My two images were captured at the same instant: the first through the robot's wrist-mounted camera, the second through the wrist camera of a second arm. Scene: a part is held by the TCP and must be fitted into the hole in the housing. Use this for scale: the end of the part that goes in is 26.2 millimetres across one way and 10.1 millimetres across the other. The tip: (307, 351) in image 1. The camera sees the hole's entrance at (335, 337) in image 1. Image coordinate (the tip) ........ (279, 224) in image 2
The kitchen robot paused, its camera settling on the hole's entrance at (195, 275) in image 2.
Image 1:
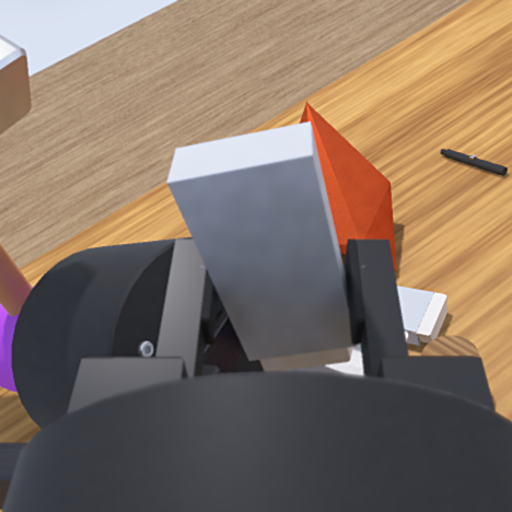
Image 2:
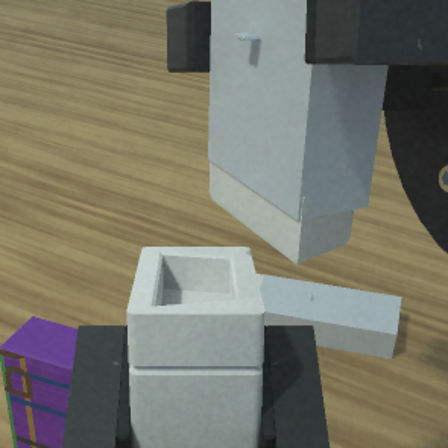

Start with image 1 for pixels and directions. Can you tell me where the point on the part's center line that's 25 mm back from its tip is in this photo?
(284, 283)
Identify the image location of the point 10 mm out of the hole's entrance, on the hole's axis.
(335, 315)
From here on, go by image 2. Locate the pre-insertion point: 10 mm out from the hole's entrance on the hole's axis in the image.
(195, 211)
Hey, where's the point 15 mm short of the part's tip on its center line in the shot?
(287, 122)
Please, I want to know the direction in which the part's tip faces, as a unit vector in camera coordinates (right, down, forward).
[-0.01, 0.83, 0.55]
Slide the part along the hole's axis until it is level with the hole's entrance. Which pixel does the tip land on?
(276, 280)
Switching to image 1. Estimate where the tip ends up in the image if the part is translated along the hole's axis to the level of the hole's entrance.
(308, 370)
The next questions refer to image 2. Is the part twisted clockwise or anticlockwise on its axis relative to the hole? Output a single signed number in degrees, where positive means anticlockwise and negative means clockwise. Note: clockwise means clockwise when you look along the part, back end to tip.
26
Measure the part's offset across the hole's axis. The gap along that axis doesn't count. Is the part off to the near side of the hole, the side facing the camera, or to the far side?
near
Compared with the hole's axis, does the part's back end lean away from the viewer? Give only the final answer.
No
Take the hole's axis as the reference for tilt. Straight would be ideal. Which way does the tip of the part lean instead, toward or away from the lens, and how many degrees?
Away from the lens, 10°
